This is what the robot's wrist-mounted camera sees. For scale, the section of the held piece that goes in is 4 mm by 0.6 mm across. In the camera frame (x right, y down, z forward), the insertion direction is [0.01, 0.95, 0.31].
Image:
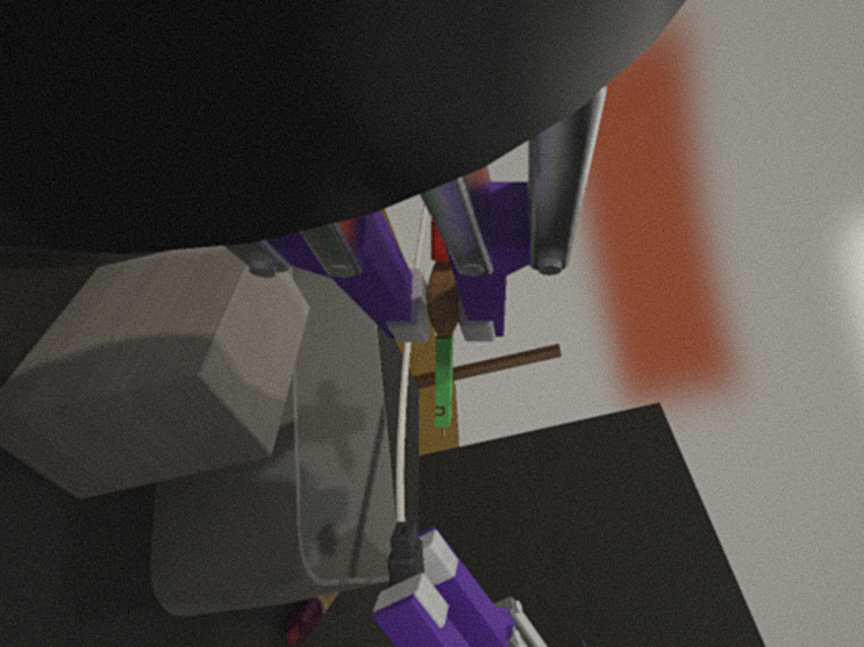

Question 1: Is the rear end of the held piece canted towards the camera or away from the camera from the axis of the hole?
Towards
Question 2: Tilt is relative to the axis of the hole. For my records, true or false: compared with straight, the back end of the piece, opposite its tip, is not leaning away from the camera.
True
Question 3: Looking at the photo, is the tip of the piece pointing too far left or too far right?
It's pointing too far left.
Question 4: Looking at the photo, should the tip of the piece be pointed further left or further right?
It should be pointed further right.
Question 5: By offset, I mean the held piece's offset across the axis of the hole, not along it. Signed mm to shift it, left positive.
15.1 mm
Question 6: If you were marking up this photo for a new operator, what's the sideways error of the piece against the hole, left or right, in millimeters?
Right, 15.1 mm
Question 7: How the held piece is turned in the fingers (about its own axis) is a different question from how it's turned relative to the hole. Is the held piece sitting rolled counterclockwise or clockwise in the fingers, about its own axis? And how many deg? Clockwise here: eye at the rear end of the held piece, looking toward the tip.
Unclear from this view: probably between 36 deg clockwise and 6 deg counterclockwise. I'd look again from closer, or from another side.
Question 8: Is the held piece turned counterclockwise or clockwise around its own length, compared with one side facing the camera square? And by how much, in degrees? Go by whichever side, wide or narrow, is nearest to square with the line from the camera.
Unclear from this view: somewhere between 21 deg clockwise and 21 deg counterclockwise. A closer look or another angle would help.
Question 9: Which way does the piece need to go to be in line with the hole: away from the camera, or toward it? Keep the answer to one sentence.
It needs to go toward the camera.
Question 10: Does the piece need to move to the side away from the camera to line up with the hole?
No
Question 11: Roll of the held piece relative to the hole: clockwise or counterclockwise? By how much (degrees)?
Hard to tell from this view: probably between 17 deg clockwise and 26 deg counterclockwise. I'd look again from closer, or from another side.
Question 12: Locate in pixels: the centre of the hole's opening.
(403, 529)
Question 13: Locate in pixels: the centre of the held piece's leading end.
(443, 436)
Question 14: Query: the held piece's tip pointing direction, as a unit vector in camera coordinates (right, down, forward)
[-0.09, 0.88, 0.47]
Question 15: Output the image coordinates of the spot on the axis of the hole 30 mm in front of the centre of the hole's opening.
(395, 444)
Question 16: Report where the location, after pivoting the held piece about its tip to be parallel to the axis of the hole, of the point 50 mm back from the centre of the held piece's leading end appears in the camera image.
(433, 288)
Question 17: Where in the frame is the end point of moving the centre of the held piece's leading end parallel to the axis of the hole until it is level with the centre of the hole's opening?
(447, 498)
